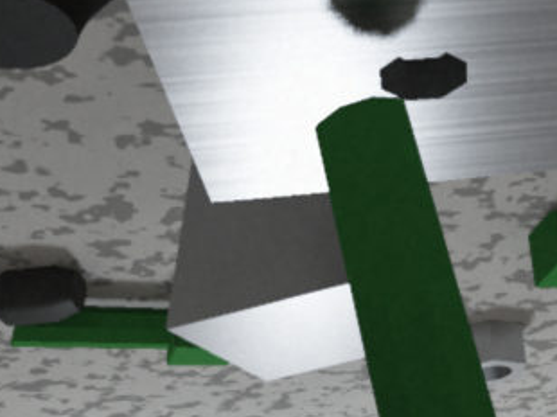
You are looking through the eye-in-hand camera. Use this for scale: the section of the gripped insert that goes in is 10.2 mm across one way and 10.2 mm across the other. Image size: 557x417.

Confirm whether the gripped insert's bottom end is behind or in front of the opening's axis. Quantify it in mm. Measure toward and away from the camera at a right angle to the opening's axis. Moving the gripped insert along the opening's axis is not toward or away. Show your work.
Tip at (360, 115), opening at (423, 76)
Gap along the axis ≈ 6.5 mm
Pushed straight in, it lands at (360, 67)
Its miss has a component of 12.9 px toward the viewer
Scale that way ≈ 4.71 px/mm
Offset = 12.9 / 4.71 = 2.7 mm
So: 2.7 mm in front

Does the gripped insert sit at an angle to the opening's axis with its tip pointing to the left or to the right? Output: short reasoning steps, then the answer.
Tip at (360, 115)
20 mm back along its center line: (407, 300)
If it were straight, that would be at (359, 300)
The difference has a component of 47.4 px to the right
At about 10.33 px/mm, that's 47.4 / 10.33 = 4.6 mm
Its back end leans asin(4.6 / 20) = 13° that way, so its tip points to the left
So: Left

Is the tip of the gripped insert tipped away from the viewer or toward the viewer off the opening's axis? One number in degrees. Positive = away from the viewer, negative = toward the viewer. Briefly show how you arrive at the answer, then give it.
If it were straight, the gripped insert would be seen about 59° from end-on
It's seen about 69° from end-on
Its back end leans 69 - 59 = 10° away from the viewer, so its tip points toward the viewer
So: -10
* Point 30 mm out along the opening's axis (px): (439, 341)
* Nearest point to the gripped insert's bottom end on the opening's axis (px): (426, 124)
